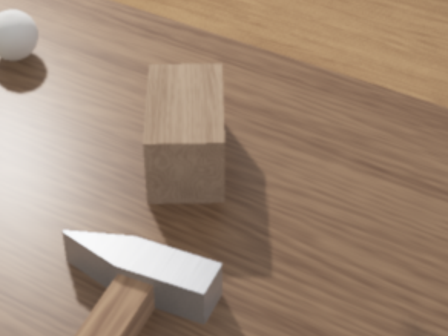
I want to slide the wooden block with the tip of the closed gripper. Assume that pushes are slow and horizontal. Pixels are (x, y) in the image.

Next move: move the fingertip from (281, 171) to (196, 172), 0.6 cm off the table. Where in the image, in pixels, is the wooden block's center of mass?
(185, 131)

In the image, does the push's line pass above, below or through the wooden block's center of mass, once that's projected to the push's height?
Below it

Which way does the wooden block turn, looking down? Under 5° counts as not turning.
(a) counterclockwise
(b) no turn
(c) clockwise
c
